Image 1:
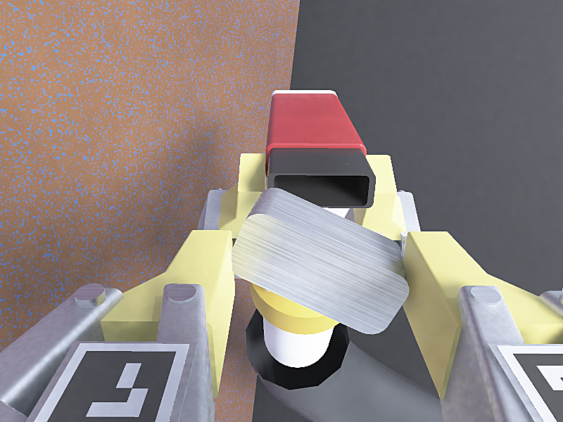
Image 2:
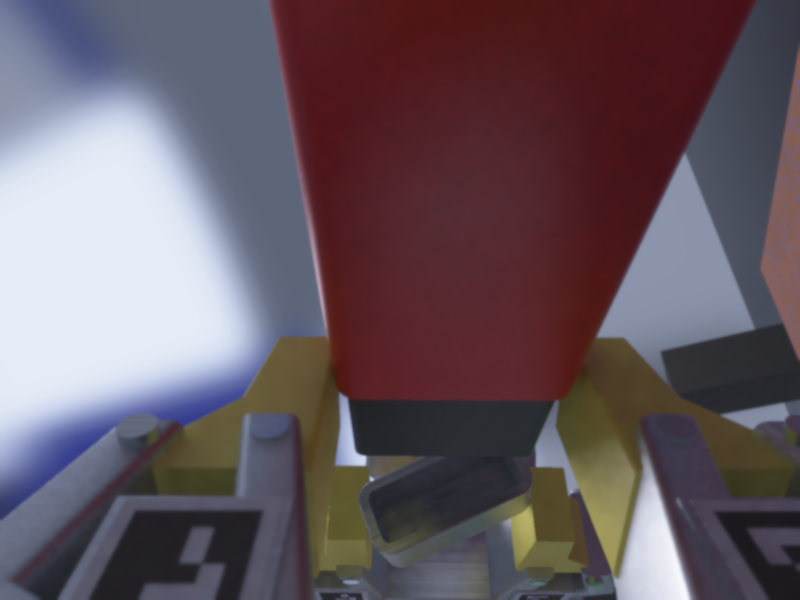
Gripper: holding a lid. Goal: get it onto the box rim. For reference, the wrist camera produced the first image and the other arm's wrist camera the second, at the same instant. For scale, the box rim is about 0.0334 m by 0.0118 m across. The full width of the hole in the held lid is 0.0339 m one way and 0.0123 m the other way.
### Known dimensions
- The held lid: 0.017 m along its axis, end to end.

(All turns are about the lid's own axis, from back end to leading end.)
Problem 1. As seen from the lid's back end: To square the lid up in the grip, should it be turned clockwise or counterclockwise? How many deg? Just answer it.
23° counterclockwise
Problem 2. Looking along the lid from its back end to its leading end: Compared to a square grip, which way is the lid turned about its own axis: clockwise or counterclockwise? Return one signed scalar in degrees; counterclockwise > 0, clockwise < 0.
-23
